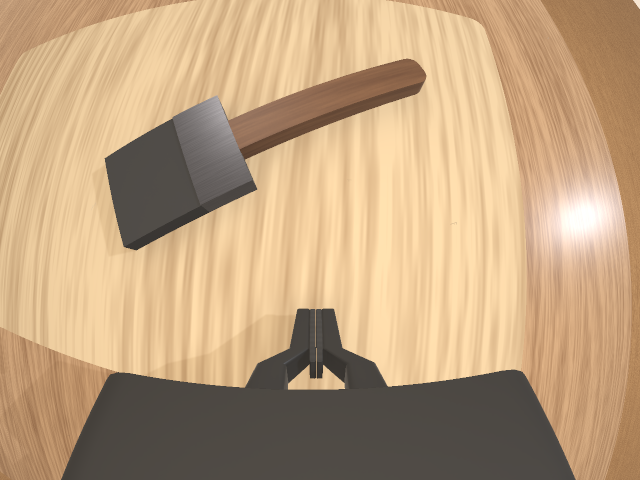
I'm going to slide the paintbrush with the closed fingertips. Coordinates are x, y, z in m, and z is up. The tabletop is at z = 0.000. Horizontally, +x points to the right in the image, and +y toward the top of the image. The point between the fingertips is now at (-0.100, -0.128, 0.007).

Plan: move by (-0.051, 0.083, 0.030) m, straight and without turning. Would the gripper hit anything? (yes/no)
no
